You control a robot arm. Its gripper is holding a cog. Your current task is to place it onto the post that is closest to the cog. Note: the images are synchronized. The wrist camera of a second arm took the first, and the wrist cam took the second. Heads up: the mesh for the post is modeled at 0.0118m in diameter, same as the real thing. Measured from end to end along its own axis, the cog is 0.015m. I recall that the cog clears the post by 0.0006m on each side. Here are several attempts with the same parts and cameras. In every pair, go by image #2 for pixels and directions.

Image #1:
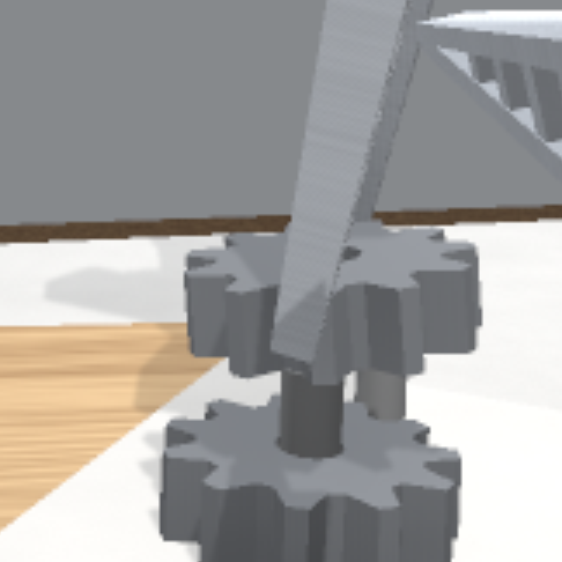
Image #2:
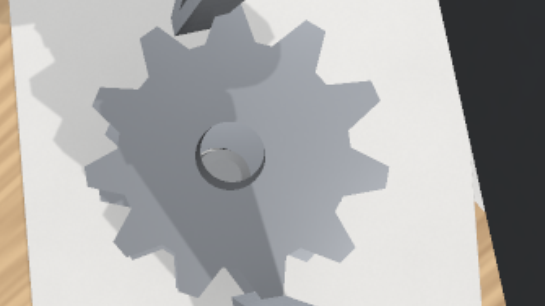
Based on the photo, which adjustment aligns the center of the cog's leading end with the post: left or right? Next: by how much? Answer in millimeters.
Left, 1.7 mm
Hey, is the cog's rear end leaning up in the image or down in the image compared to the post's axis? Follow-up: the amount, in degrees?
Down, 4.4°
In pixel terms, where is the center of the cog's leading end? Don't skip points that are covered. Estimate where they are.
(232, 150)
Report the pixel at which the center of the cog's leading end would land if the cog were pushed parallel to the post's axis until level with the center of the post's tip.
(230, 151)

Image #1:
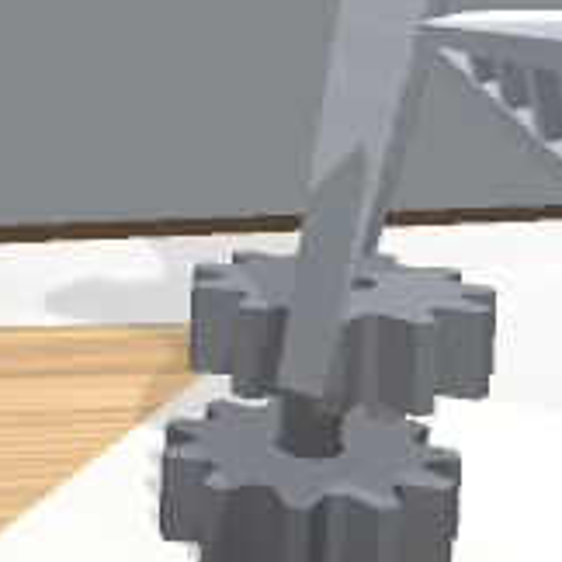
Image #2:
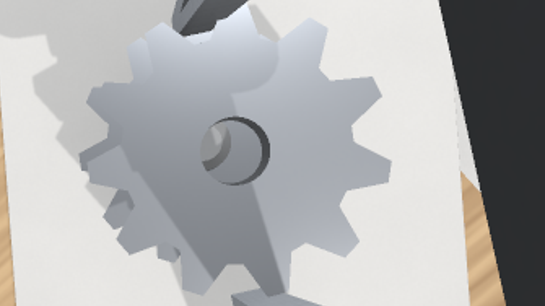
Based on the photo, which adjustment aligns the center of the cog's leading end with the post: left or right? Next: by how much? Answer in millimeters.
Left, 5.5 mm
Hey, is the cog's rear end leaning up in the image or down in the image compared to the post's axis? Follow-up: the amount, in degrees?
0.0°
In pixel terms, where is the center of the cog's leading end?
(229, 151)
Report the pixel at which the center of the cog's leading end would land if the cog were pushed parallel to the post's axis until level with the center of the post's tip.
(229, 151)

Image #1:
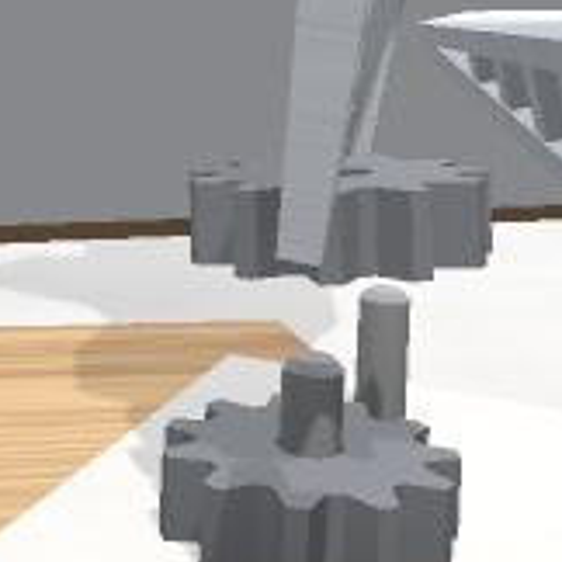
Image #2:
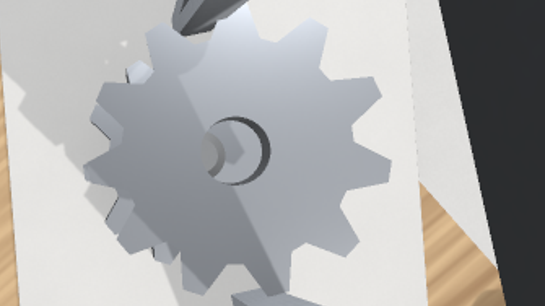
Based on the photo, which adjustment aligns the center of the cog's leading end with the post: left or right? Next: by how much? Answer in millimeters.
Left, 3.8 mm
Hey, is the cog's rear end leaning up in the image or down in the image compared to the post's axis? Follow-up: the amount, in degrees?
Down, 0.3°
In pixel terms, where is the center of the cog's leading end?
(229, 151)
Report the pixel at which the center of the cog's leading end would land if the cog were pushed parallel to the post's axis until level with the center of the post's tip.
(217, 153)

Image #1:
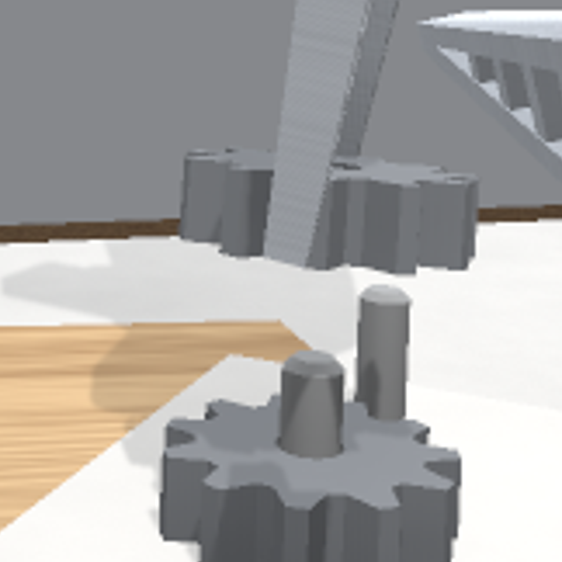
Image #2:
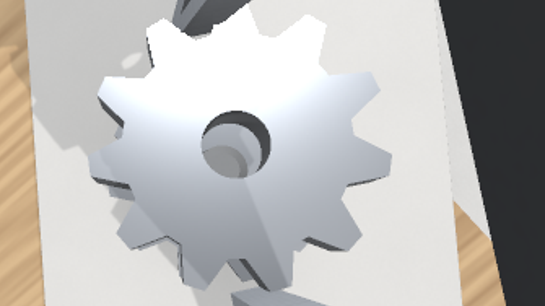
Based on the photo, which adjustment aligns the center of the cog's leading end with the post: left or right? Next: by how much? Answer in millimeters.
Left, 0.1 mm
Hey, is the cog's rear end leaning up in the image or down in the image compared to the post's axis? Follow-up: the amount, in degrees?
Up, 3.4°
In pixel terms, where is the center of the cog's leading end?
(229, 154)
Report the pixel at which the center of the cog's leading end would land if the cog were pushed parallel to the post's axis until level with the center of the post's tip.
(222, 159)
